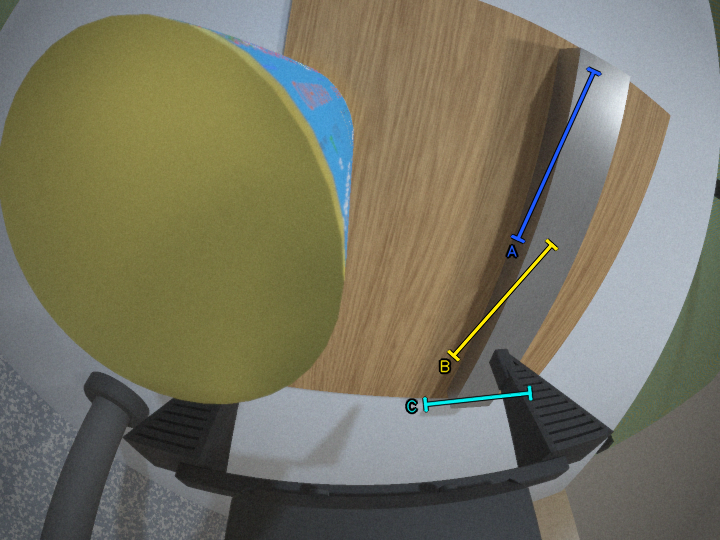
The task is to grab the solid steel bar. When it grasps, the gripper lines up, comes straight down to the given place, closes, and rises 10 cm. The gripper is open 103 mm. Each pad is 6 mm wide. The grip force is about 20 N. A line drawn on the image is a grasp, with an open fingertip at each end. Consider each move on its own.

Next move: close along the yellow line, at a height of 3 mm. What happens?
A finger hits the solid steel bar on the way in.

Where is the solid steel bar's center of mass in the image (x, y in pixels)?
(533, 275)

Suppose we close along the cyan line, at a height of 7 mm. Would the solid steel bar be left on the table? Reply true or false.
true
